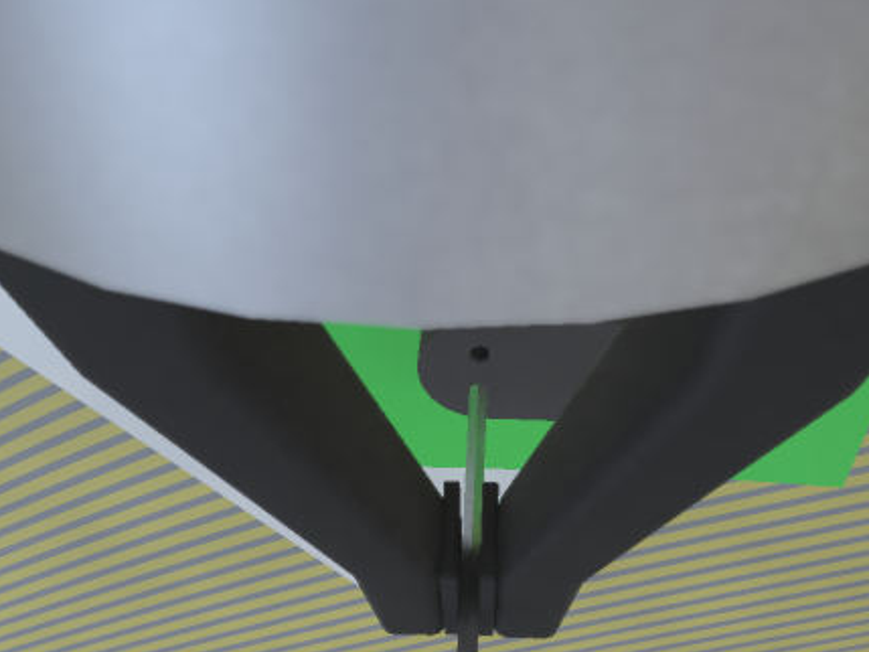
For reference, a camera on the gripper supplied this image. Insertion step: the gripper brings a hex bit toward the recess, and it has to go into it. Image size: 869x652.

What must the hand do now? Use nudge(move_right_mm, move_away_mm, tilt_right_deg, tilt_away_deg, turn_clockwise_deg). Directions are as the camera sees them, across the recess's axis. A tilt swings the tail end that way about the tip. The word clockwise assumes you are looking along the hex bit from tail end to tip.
nudge(0.0, 0.0, 0, 0, 0)
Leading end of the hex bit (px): [478, 389]
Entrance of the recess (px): [480, 354]
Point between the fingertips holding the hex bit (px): [470, 593]
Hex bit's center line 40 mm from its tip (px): [469, 602]
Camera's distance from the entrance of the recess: 17.5 cm
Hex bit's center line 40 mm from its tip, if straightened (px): [469, 602]
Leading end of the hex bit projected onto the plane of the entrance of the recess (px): [480, 354]
